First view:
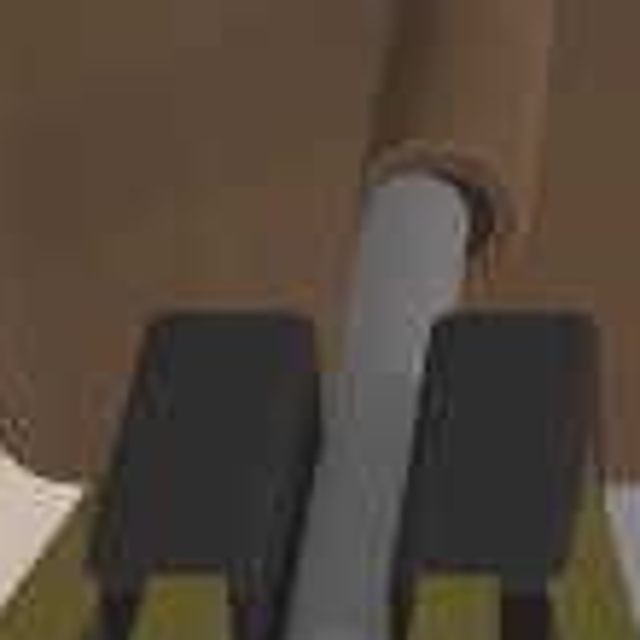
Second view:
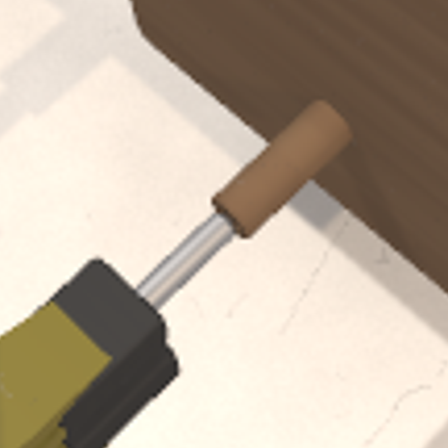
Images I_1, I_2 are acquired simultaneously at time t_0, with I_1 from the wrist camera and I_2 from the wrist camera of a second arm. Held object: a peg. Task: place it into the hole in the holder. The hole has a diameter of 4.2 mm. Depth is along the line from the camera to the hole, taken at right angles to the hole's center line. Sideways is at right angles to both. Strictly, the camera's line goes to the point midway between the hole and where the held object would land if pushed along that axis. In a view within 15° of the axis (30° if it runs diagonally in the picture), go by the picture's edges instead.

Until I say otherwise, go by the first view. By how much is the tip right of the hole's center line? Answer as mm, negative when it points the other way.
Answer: -0.9
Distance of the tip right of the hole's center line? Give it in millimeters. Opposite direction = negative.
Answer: -0.9
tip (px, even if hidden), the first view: (419, 211)
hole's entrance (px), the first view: (441, 218)
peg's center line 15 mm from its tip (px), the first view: (382, 422)
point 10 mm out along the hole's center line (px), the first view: (419, 355)
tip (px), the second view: (226, 221)
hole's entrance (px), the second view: (229, 219)
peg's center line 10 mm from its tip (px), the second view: (168, 277)
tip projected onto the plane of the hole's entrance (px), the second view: (227, 221)
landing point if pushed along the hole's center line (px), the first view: (419, 209)
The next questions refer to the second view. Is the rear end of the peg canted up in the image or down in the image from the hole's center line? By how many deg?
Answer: 0°
